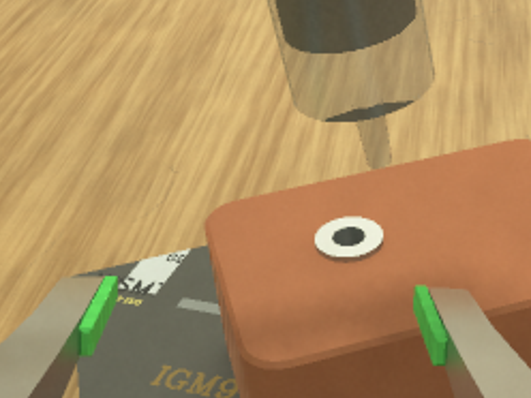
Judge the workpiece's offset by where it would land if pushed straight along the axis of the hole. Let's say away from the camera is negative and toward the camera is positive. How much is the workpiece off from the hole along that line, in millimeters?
+18 mm

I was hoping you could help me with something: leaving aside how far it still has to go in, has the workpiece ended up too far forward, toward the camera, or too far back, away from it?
forward

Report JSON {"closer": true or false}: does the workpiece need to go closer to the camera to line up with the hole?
{"closer": false}

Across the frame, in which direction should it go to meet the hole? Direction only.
left

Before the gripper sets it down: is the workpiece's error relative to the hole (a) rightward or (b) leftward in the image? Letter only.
a

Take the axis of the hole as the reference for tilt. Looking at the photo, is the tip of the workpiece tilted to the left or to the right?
To the right.
